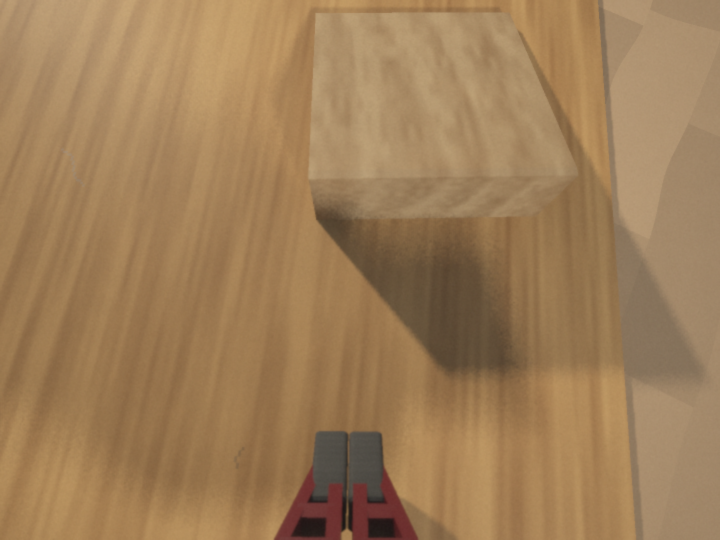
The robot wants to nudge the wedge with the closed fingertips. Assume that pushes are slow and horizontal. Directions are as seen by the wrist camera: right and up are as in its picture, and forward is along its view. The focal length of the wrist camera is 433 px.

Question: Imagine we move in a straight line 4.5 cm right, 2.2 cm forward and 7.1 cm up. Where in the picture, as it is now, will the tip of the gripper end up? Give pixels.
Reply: [524, 140]

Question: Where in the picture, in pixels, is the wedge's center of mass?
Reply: [425, 120]

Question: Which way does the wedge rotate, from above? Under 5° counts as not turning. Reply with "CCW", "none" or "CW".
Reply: CCW
